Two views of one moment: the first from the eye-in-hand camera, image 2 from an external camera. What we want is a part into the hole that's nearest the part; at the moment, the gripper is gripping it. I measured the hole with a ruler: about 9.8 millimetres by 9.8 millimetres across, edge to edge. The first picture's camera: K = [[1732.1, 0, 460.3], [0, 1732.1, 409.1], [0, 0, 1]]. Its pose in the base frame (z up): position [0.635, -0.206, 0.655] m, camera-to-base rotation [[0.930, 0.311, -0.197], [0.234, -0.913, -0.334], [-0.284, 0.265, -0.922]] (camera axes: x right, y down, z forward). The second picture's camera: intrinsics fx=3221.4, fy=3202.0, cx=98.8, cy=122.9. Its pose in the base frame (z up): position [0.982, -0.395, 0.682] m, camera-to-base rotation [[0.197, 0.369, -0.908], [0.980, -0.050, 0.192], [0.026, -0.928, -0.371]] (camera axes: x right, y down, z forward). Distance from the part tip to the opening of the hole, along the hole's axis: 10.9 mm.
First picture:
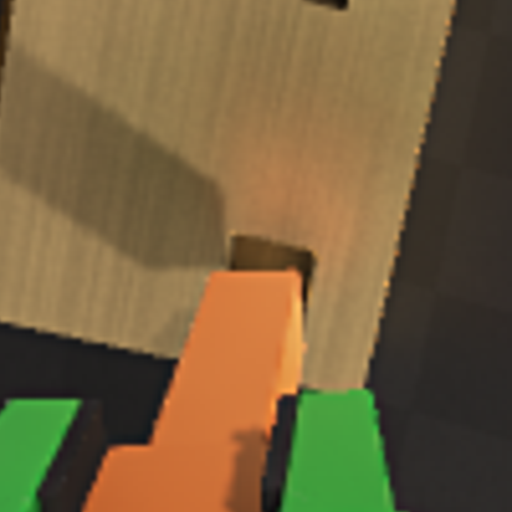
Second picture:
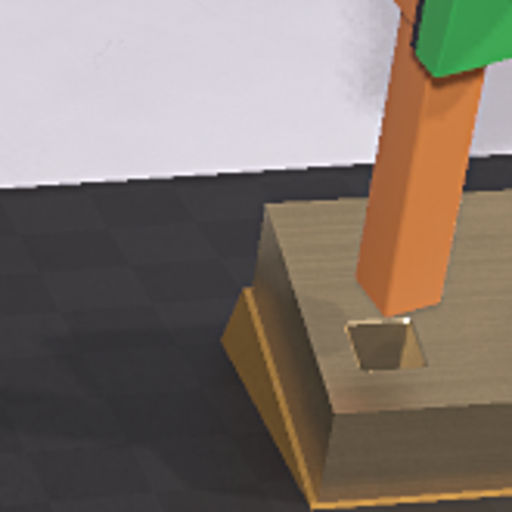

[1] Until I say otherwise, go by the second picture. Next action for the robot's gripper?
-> Turn the part 14.8 deg clockwise, as seen from its rear end. Then slide it straight in.
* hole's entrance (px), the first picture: (265, 284)
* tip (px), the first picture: (257, 312)
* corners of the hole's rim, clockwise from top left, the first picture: (231, 233), (316, 252), (298, 333), (214, 315)
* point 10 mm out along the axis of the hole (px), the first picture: (258, 310)
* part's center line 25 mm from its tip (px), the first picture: (235, 395)
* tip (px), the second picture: (397, 290)
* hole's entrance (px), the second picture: (386, 344)
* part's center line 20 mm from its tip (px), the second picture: (416, 188)
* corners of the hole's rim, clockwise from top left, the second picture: (346, 323), (409, 319), (426, 365), (362, 369)
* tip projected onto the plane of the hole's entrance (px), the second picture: (386, 343)
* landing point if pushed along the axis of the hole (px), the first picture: (265, 284)
